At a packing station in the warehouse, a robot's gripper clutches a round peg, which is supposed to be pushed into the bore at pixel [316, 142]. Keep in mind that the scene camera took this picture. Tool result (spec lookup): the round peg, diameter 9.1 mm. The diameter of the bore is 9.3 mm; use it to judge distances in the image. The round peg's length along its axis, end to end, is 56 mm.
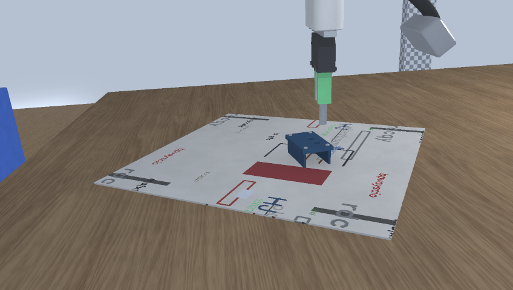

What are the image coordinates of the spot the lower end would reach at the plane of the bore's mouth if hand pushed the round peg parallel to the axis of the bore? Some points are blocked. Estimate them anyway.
[322, 143]
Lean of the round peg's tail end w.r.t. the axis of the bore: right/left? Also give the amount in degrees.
1° right
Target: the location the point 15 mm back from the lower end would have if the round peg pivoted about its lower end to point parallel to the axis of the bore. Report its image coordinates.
[322, 112]
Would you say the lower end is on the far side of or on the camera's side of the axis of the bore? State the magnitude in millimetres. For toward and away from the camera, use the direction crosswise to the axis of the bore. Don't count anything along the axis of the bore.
Hard to tell from this view: somewhere between 6.0 mm to the camera's side and 10.0 mm to the far side. I'd look again from closer, or from another side.
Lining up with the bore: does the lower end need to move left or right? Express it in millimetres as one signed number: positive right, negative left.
-7.8
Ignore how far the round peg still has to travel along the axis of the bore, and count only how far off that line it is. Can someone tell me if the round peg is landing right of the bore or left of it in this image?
It's landing right of it.
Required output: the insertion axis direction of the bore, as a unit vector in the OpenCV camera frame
[0.05, 0.94, 0.33]
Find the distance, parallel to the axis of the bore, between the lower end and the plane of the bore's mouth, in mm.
24.5 mm
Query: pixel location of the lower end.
[322, 124]
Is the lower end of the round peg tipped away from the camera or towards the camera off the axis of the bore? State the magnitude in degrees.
Unclear from this view: somewhere between 24° towards and 9° away. A closer look or another angle would help.
